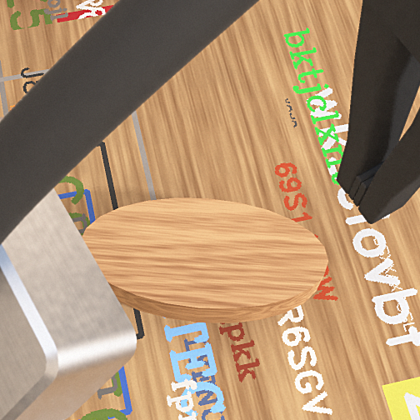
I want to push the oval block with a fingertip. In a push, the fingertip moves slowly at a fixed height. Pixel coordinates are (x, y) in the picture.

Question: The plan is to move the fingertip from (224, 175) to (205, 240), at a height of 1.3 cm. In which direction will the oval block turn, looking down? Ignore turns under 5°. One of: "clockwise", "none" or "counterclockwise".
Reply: none
